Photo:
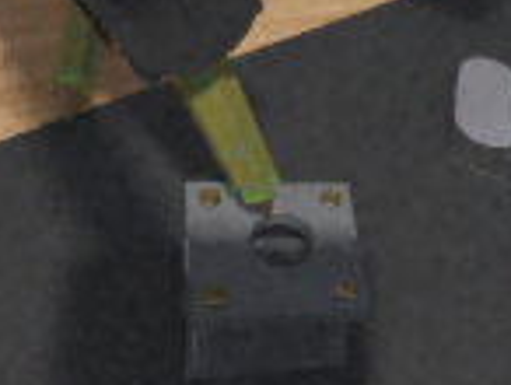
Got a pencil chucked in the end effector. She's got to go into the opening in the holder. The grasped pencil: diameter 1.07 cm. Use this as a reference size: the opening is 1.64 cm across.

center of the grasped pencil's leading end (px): (269, 212)
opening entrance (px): (283, 239)
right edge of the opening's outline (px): (316, 246)
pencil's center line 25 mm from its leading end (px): (244, 161)
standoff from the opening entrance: 8 mm
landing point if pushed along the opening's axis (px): (265, 229)
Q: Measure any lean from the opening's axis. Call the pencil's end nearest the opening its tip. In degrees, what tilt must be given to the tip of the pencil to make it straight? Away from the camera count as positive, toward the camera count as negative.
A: -12°
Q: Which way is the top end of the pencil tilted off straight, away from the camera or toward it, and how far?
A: Toward the camera, 12 degrees
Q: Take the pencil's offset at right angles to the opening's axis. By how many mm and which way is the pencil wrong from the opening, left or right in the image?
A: 5 mm left
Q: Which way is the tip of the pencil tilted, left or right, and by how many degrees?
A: Right, 17 degrees
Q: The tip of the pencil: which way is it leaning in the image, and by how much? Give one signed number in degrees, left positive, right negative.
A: -17°
